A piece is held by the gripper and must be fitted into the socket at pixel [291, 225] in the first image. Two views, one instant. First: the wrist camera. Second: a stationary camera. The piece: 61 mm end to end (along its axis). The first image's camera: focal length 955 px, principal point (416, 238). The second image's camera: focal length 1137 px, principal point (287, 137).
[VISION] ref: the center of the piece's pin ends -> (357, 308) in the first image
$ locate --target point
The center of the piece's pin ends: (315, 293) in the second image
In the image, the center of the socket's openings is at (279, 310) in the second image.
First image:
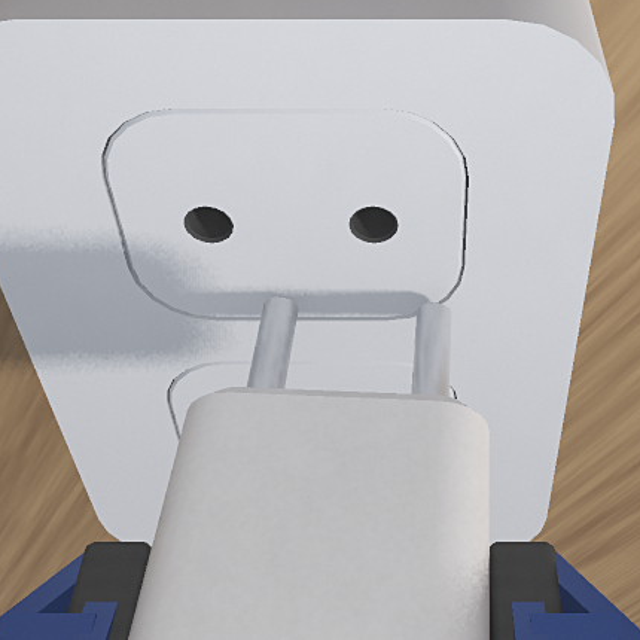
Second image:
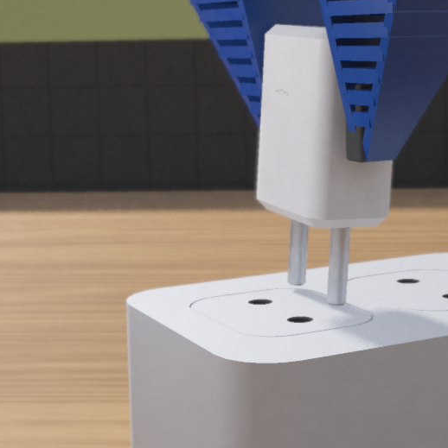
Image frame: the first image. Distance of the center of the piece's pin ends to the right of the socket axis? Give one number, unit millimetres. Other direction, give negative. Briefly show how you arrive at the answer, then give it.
Tip at (357, 308), socket at (291, 225)
Gap along the axis ≈ 0.8 mm
Pushed straight in, it lands at (358, 303)
Its miss has a component of 74.3 px right
Scale that way ≈ 8.38 px/mm
Offset = 74.3 / 8.38 = 8.9 mm
Final answer: 8.9
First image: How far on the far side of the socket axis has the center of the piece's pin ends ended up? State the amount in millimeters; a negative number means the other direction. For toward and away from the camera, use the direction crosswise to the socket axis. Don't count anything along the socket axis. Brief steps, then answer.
The first image: tip at (357, 308), socket at (291, 225)
The second image: tip at (315, 293), socket at (279, 310)
Let g be the gap along the axis, d the offset away from the first image's camera, and s the offset to the right in the first image
s ≈ 8.9 mm
In the first image it looks 9.0 mm out along the axis: 0.67 g + 0.74 d - 0.04 s = 9.0
In the second image it looks 3.7 mm out along the axis: 0.97 g + 0.08 d + 0.23 s = 3.7
Solving: g = 0.7 mm, d = 12.0 mm
Final answer: 12.0
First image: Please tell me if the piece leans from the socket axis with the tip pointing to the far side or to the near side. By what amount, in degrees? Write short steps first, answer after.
Tip at (357, 308)
30 mm back along its center line: (330, 533)
If it were straight, that would be at (344, 525)
The difference has a component of 9.9 px to the far side
At about 5.22 px/mm, that's 9.9 / 5.22 = 1.9 mm
Its rear end leans asin(1.9 / 30) = 4° that way, so its tip points to the near side
Final answer: near side, 4°
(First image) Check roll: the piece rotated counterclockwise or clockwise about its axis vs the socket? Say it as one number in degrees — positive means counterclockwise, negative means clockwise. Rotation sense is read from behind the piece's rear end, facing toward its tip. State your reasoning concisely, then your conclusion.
Across its tip, its midline runs from (265, 304) to (451, 311)
Matched to the socket, that would run from (265, 304) to (451, 311)
So it's rolled about 0°
Final answer: 0
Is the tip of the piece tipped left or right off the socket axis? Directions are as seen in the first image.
right
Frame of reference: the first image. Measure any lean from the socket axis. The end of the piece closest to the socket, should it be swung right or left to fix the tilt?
It should be swung left.
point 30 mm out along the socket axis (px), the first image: (259, 442)
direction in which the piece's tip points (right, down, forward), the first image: [0.05, -0.72, 0.69]
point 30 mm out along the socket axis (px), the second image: (276, 175)
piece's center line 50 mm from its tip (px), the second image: (328, 78)
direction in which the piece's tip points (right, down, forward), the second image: [-0.05, 0.99, 0.11]
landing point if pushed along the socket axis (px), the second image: (315, 296)
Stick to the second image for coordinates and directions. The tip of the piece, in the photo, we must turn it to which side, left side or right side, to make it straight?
right
